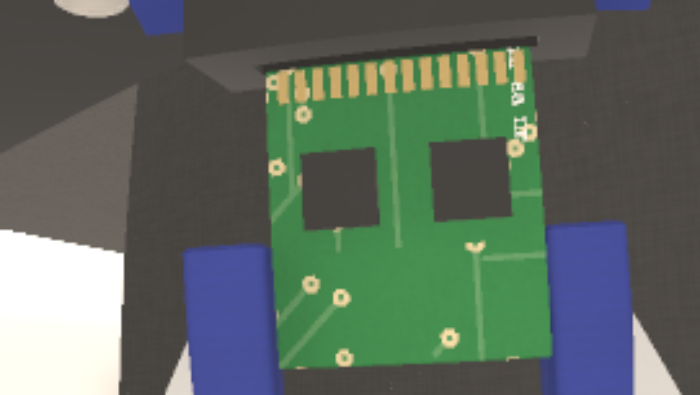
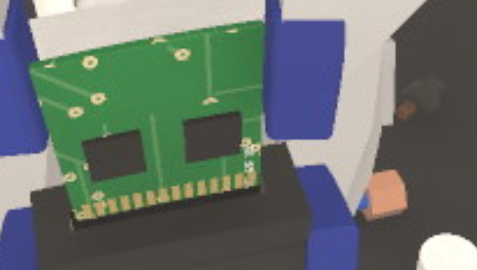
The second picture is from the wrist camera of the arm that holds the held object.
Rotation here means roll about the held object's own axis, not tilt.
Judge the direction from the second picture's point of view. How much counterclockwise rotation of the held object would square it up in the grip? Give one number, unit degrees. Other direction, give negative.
-10

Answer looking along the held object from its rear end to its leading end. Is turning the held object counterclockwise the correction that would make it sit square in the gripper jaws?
no

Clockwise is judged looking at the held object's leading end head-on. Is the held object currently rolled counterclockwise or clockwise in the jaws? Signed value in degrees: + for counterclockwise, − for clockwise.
-10

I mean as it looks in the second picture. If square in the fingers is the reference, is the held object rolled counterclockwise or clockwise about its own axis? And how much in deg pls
10° counterclockwise
